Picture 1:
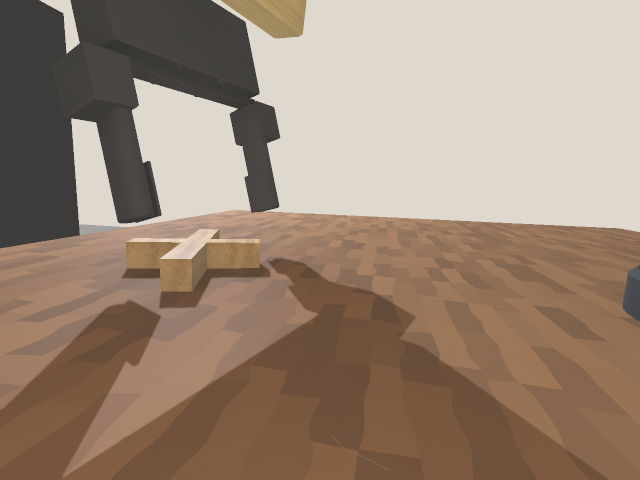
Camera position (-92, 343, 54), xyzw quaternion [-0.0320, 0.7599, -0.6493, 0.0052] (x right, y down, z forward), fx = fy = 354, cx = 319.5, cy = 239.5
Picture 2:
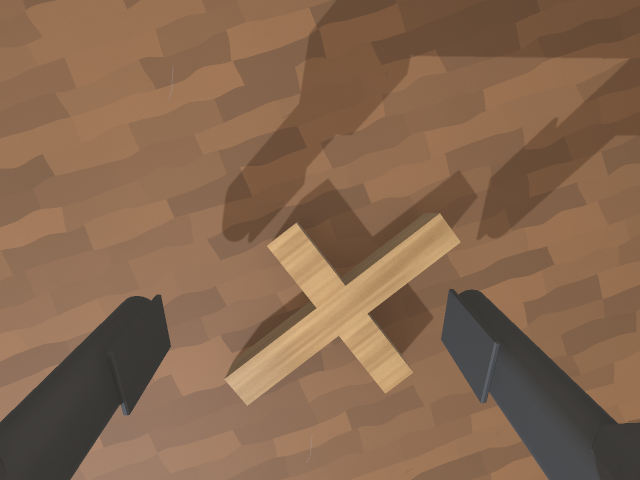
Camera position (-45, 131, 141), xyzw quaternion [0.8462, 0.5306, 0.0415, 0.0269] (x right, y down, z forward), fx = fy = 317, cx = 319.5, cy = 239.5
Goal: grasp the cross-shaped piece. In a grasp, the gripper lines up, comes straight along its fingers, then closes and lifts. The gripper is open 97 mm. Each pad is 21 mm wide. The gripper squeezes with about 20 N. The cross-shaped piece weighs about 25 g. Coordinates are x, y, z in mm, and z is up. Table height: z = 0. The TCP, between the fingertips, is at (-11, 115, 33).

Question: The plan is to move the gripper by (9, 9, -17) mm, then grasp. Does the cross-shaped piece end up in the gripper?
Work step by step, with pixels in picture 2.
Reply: Open fingertips: (217, 315) and (455, 309)
Their height above the table: 15 mm
Way in: clear.
The fingers overlap it by 4 mm from their tips.
They meet a corner or a slope.
That's too steep for friction to hold.
Answer: No.
